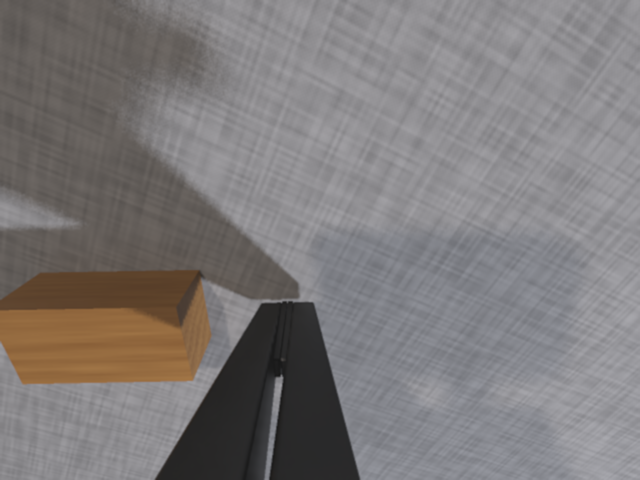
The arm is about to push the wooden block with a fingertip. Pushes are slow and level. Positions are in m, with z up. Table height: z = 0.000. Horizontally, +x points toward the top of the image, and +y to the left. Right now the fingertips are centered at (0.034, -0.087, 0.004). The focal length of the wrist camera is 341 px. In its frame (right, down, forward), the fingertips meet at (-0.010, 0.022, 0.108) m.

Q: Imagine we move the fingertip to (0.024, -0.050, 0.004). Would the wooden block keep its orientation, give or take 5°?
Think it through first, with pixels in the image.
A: The push goes from (288, 308) to (176, 333).
In the image, it goes mostly left.
The center of mass is at (114, 325). Projected to the push's height, it's at (123, 313).
The push's line passes below the center of mass.
Pushing left, below the center of mass, turns it clockwise.
Answer: No
